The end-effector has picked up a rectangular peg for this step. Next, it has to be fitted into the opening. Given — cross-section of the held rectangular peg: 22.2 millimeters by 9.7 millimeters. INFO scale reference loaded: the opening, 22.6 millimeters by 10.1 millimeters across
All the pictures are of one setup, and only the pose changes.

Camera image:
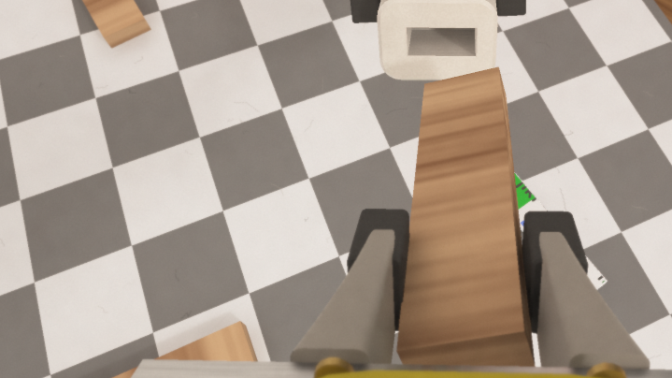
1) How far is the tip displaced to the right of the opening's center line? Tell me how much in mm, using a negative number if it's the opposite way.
8
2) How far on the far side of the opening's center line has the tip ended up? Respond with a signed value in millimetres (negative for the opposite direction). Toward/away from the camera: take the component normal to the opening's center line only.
2
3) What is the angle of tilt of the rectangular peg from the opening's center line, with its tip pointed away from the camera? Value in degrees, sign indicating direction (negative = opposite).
0
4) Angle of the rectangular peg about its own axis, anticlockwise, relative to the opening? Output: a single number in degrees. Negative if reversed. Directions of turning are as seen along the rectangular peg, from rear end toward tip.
15
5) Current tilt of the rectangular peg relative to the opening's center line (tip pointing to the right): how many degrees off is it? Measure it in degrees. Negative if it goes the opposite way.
0
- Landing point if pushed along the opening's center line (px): [465, 48]
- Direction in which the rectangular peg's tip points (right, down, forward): [0.03, -0.57, 0.82]

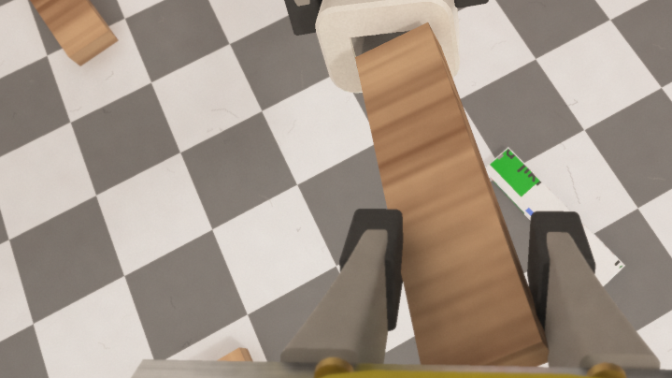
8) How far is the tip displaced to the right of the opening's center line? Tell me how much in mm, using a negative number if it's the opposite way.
2
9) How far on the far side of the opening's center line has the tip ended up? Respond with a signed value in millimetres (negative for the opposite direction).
-2
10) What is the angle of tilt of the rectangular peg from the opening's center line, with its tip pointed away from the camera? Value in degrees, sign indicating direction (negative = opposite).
-4
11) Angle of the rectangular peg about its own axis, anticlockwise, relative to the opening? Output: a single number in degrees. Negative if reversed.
15
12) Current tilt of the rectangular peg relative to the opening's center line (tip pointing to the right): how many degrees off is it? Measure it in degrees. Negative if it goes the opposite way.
-14
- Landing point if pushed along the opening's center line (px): [399, 42]
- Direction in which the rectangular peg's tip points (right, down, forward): [-0.23, -0.71, 0.67]

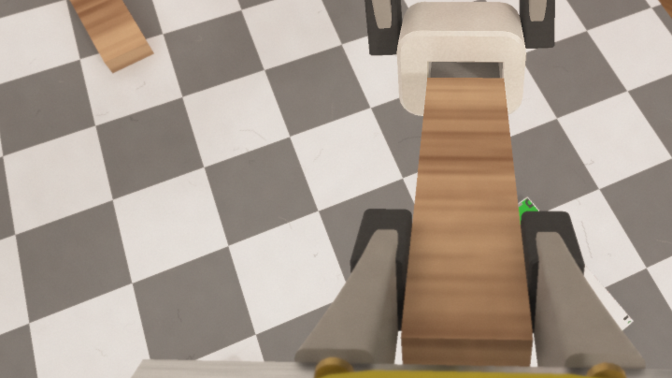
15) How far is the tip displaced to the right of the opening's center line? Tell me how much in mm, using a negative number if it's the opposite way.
0
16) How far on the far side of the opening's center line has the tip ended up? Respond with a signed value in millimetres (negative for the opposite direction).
0
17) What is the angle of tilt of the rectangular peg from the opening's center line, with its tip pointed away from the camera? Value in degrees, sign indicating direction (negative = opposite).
0
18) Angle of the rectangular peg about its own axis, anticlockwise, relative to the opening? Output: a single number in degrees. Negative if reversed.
0
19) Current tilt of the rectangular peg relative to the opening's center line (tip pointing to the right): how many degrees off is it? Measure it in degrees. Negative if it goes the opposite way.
0
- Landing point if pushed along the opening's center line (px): [465, 77]
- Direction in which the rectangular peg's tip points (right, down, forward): [0.03, -0.55, 0.83]

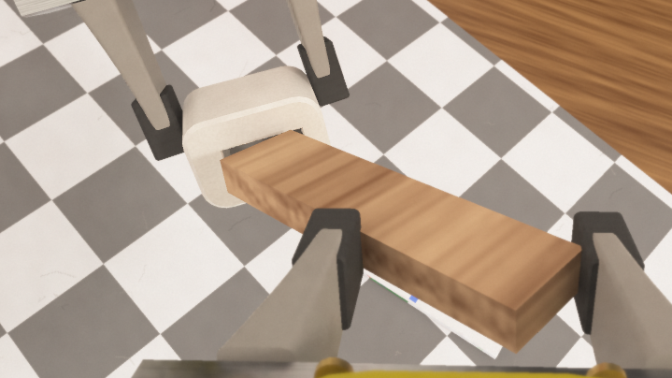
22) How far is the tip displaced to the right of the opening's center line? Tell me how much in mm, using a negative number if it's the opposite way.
-2
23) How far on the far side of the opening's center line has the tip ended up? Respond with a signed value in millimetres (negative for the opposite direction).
-4
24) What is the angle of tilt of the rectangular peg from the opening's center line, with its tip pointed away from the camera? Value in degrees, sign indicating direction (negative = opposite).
5
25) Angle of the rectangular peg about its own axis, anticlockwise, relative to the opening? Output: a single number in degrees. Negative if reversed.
-7
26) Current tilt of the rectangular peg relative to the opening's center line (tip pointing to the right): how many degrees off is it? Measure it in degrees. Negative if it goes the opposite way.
-29
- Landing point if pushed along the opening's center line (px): [257, 145]
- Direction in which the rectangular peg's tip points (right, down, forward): [-0.75, -0.25, 0.62]

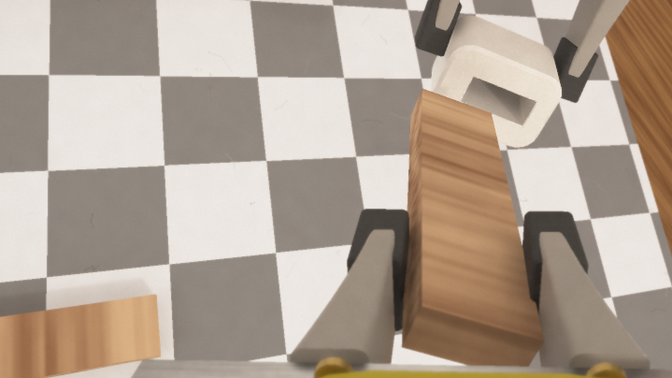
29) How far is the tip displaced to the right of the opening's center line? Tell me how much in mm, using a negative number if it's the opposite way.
-15
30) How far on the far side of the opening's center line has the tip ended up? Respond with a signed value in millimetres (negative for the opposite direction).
-6
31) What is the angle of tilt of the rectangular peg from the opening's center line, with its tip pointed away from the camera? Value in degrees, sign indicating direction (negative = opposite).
7
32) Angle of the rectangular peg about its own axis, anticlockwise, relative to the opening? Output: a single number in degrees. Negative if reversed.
2
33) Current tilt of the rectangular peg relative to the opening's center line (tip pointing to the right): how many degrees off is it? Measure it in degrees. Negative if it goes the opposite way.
-4
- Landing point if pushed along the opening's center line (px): [452, 88]
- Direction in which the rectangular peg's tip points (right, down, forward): [-0.03, -0.46, 0.89]

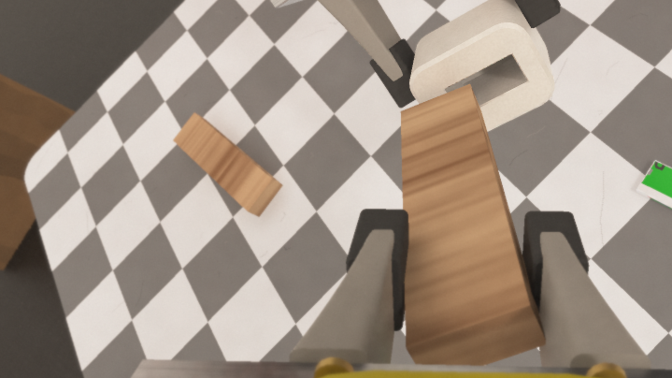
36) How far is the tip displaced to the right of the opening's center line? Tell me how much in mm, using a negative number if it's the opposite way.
-13
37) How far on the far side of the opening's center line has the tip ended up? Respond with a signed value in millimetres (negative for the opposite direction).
8
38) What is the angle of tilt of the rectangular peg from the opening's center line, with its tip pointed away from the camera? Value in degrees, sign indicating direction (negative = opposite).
4
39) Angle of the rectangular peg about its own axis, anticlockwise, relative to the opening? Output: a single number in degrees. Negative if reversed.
-10
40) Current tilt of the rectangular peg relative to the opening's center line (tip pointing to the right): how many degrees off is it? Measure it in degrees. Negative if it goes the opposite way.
-6
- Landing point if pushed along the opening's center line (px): [441, 107]
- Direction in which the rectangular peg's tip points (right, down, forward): [-0.07, -0.47, 0.88]

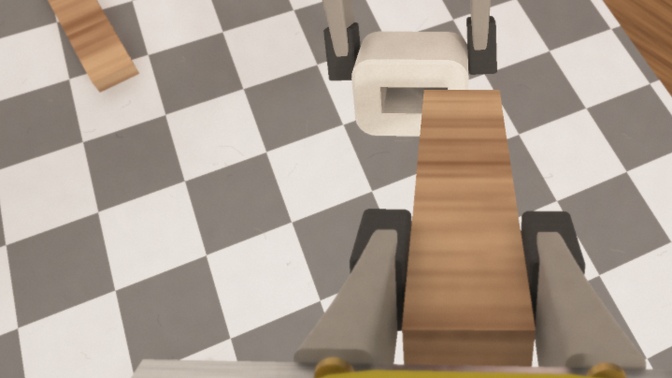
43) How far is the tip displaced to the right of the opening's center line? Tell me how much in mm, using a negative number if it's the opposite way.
15
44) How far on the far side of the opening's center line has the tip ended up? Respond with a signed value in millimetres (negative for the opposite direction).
-12
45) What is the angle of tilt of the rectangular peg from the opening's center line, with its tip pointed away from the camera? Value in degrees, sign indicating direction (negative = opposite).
3
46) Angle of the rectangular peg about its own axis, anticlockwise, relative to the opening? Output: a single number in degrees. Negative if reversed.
0
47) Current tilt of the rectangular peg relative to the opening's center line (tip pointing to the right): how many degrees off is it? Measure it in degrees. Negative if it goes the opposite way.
0
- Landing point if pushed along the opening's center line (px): [461, 71]
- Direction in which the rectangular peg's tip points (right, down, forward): [0.01, -0.50, 0.87]

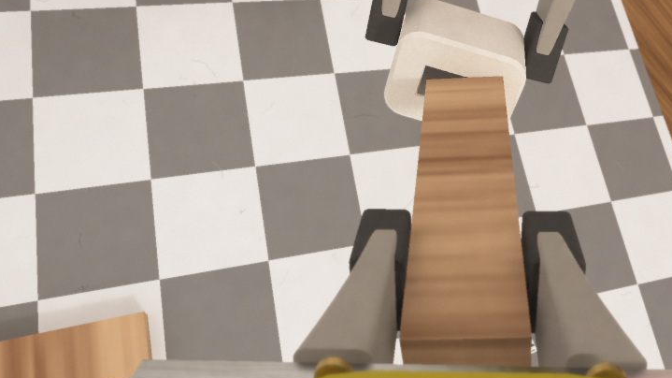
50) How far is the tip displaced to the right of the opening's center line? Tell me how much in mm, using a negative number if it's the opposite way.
2
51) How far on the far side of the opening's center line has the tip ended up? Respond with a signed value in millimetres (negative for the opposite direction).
0
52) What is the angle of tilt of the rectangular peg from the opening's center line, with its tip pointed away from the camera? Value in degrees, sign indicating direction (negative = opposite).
3
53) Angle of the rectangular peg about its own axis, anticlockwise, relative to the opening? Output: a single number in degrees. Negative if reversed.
20
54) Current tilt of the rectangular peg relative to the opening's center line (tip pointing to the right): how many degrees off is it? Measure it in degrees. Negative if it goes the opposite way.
-3
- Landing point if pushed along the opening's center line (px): [465, 90]
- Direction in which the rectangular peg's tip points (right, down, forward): [0.03, -0.55, 0.83]
